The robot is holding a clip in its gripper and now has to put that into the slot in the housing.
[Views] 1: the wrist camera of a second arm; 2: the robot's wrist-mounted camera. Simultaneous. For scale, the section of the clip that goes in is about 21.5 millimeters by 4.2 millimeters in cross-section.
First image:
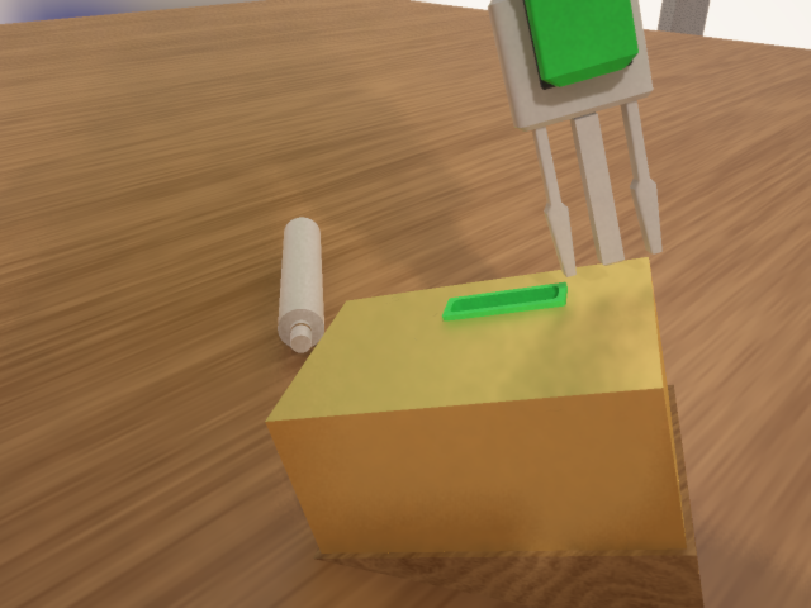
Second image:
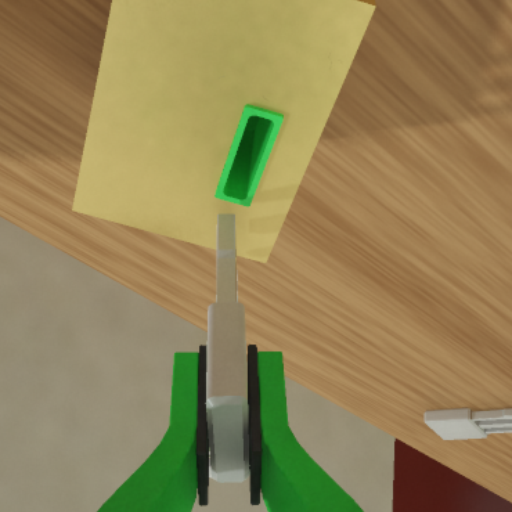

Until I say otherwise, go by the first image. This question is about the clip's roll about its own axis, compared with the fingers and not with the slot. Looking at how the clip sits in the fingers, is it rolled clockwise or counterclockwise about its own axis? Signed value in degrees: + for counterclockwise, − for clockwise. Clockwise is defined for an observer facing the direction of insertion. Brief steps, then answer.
Across its tip, its midline runs from (564, 274) to (659, 249)
Square in the fingers, that would run from (563, 274) to (659, 249)
So it's rolled about 1° counterclockwise
Final answer: 1
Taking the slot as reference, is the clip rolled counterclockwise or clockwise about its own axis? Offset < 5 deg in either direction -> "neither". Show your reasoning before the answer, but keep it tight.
Across its tip, its midline runs from (564, 274) to (659, 249)
Matched to the slot, that would run from (562, 270) to (662, 253)
So it's rolled about 17° counterclockwise
Final answer: counterclockwise
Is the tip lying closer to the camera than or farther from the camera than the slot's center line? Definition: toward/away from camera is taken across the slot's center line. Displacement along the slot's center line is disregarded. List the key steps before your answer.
The first image: tip at (611, 261), slot at (503, 299)
The second image: tip at (227, 245), slot at (247, 159)
Let g be the gap along the axis, d the offset away from the first image's camera, and s the offset to the right in the first image
s ≈ 22.6 mm
In the first image it looks 2.3 mm out along the axis: 0.9 g + 0.43 d - 0.04 s = 2.3
In the second image it looks -2.1 mm across the axis (right is positive): 1.0 d - 0.03 s = -2.1
Solving: g = 4.2 mm, d = -1.4 mm
Final answer: closer
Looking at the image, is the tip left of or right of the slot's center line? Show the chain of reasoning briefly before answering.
Tip at (611, 261), slot at (503, 299)
Gap along the axis ≈ 4.1 mm
Pushed straight in, it lands at (614, 279)
Its miss has a component of 112.3 px right
Scale that way ≈ 4.96 px/mm
Offset = 112.3 / 4.96 = 22.6 mm
Final answer: right
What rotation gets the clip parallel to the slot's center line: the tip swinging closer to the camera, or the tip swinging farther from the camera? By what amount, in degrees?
farther, 6 deg
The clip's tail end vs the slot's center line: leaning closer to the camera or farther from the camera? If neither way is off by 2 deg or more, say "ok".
farther
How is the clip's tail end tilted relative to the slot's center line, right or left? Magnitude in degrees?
left, 1 deg
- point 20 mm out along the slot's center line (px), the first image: (482, 211)
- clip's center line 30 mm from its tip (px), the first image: (582, 112)
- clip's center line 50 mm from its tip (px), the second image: (228, 427)
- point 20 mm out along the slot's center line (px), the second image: (240, 215)
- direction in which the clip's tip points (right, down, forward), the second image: [-0.01, -0.60, 0.80]
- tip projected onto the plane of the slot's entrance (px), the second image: (229, 234)
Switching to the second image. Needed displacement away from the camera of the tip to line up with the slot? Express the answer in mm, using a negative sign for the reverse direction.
-22.6
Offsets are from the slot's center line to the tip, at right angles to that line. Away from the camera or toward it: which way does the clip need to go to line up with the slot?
toward
